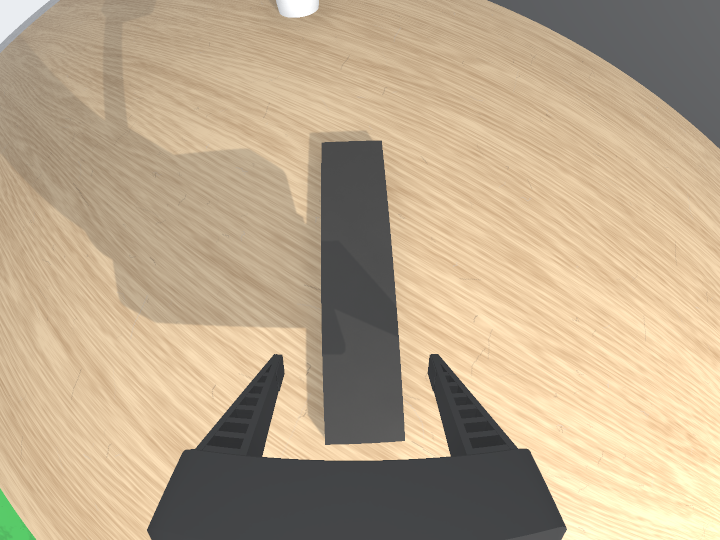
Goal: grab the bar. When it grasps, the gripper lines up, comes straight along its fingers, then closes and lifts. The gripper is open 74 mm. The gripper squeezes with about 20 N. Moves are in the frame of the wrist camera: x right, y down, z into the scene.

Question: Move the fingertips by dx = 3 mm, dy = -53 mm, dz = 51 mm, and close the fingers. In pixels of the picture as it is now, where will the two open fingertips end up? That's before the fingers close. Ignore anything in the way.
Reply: (303, 261) and (419, 261)

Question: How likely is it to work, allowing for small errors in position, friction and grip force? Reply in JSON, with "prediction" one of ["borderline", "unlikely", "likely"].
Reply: {"prediction": "likely"}

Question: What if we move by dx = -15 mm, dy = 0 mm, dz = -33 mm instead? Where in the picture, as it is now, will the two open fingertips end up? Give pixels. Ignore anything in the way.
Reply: (233, 381) and (407, 384)

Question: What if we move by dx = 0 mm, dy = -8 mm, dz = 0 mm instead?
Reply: (283, 348) and (429, 348)

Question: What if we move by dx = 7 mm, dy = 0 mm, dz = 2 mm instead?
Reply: (297, 363) and (440, 362)

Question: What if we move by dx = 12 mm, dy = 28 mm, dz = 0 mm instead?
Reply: (307, 414) and (447, 412)

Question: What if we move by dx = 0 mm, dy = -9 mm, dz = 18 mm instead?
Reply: (289, 340) and (423, 340)

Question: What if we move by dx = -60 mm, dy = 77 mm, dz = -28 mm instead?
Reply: (176, 501) and (309, 518)

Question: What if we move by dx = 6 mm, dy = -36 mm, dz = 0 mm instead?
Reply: (294, 294) and (442, 293)
